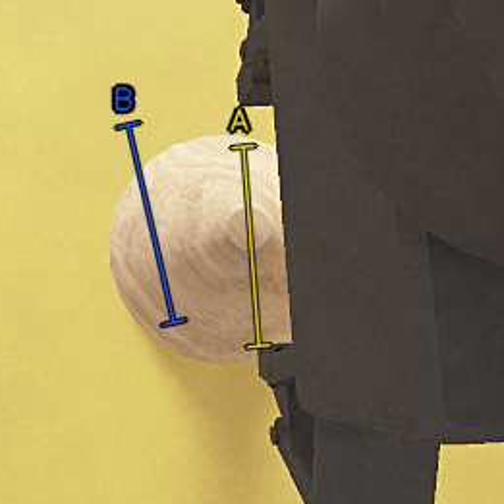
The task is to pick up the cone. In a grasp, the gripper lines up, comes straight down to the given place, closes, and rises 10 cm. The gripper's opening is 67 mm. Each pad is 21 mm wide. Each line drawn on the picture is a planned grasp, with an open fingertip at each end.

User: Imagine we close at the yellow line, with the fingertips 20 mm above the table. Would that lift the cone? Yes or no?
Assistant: No
